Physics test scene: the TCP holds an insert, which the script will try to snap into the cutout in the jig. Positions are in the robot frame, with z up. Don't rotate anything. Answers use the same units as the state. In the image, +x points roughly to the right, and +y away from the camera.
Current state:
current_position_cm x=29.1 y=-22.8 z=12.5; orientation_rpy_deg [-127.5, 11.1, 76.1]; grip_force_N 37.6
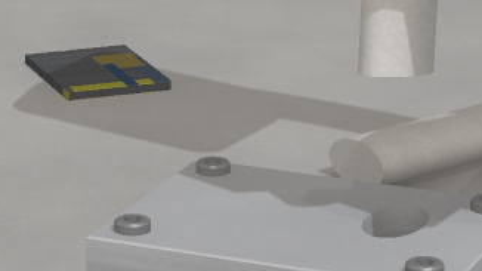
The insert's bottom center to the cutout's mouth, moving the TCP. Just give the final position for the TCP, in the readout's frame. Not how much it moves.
x=29.2 y=-22.5 z=10.0

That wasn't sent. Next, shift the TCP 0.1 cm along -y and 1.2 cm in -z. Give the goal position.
x=29.1 y=-22.9 z=11.3
